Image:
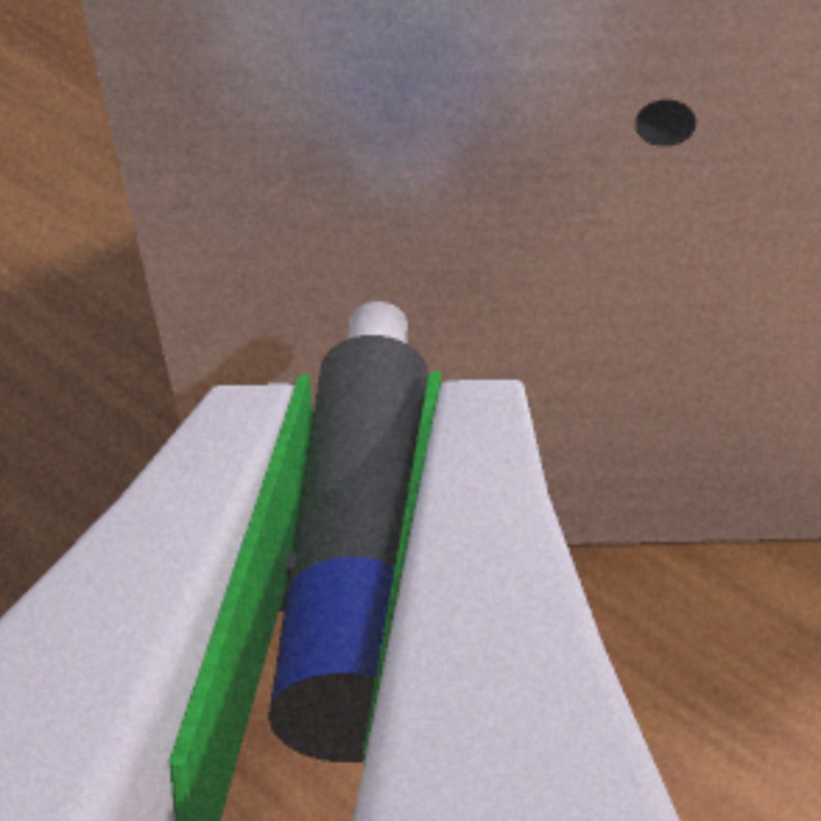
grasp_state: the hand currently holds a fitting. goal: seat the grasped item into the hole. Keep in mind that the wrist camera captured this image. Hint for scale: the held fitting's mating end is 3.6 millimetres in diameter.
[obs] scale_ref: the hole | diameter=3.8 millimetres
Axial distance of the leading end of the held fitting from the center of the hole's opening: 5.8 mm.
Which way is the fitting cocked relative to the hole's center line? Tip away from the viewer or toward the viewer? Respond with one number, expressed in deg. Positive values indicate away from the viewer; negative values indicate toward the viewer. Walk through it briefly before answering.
If it were straight, the fitting would be seen about 47° from end-on
It's seen about 44° from end-on
Its rear end leans 47 - 44 = 3° toward the viewer, so its tip points away from the viewer
Final answer: 3
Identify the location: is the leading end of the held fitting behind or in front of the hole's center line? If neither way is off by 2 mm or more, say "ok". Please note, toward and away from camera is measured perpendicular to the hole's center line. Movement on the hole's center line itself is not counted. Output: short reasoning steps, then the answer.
Tip at [378, 321], hole at [665, 123]
Gap along the axis ≈ 5.8 mm
Pushed straight in, it lands at [384, 256]
Its miss has a component of 137.3 px away from the viewer
Scale that way ≈ 11.72 px/mm
Offset = 137.3 / 11.72 = 11.7 mm
Final answer: Behind
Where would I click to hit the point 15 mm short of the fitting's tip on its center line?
[362, 508]
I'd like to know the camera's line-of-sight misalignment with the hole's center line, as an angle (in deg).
40
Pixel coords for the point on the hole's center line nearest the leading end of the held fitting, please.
[670, 186]
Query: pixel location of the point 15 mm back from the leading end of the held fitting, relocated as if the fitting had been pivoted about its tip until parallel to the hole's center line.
[359, 517]
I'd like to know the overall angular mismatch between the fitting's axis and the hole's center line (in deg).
3
